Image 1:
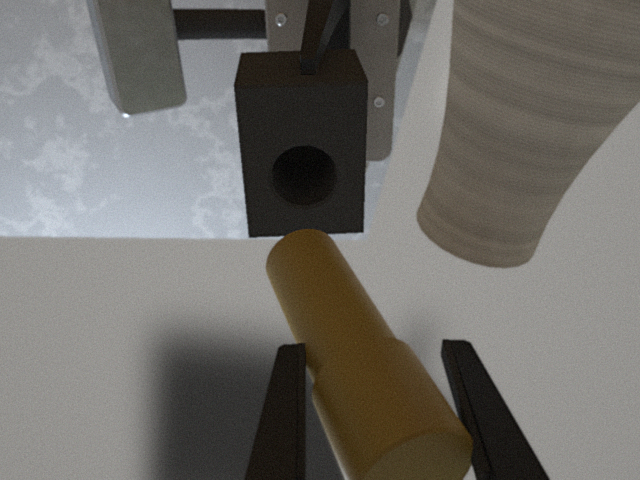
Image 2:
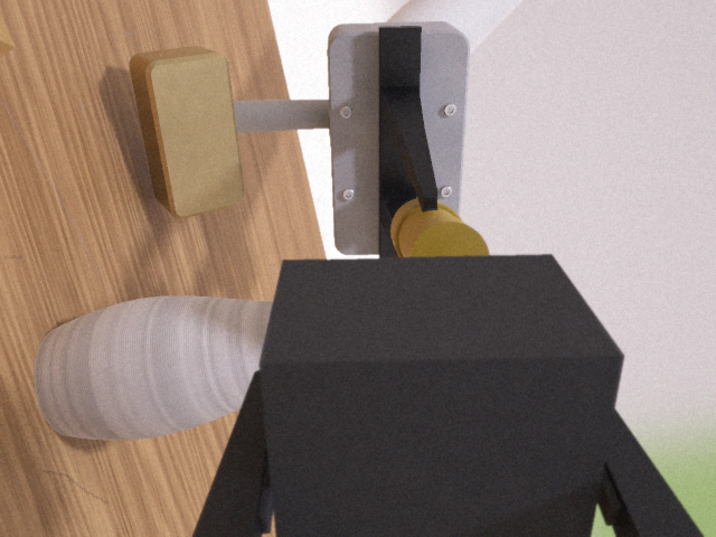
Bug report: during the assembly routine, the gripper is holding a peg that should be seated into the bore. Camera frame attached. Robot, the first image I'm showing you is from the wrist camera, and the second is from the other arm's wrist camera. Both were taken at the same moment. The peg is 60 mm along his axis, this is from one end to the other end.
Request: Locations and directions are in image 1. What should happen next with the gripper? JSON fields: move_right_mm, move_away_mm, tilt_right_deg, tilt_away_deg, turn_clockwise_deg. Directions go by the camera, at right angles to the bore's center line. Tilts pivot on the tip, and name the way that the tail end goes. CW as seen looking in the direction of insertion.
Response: {"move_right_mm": 1.9, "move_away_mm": -7.0, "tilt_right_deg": -15, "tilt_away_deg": -1, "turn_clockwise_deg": 0}
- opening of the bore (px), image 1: (304, 177)
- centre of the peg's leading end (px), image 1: (302, 261)
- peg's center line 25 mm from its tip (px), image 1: (338, 329)
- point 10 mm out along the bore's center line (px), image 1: (305, 194)
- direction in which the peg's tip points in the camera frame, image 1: [-0.31, -0.52, 0.80]
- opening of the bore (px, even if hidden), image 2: (433, 340)
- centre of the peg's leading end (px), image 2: (449, 261)
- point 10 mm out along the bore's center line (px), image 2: (427, 313)
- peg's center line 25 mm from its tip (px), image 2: (436, 246)
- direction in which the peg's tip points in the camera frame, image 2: [0.00, 0.17, -0.98]
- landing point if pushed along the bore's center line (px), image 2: (473, 330)
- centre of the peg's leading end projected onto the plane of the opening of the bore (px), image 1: (298, 200)
